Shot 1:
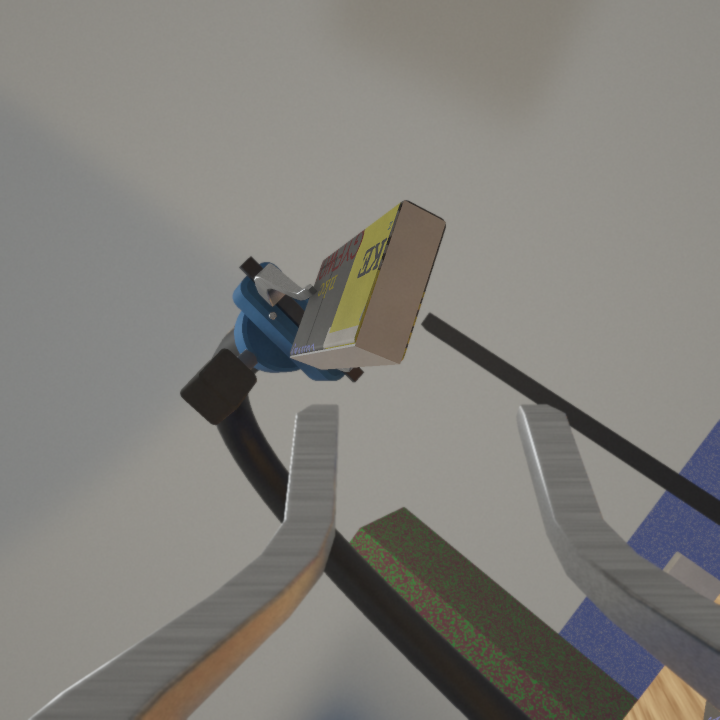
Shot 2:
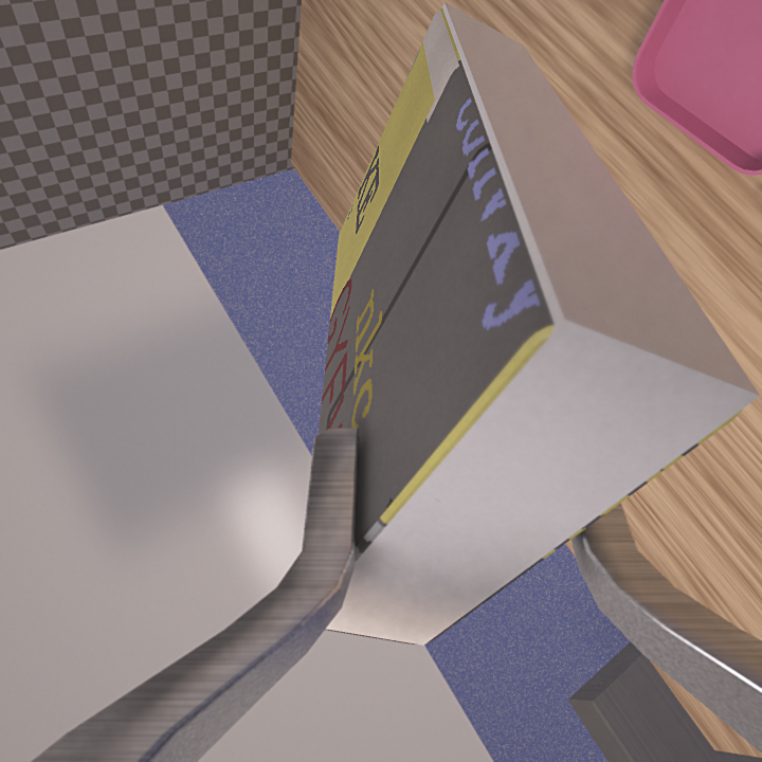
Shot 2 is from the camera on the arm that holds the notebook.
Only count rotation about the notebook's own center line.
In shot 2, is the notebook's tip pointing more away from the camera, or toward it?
away

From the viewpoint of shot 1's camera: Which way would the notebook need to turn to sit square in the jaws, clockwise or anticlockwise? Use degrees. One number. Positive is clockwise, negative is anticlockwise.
24
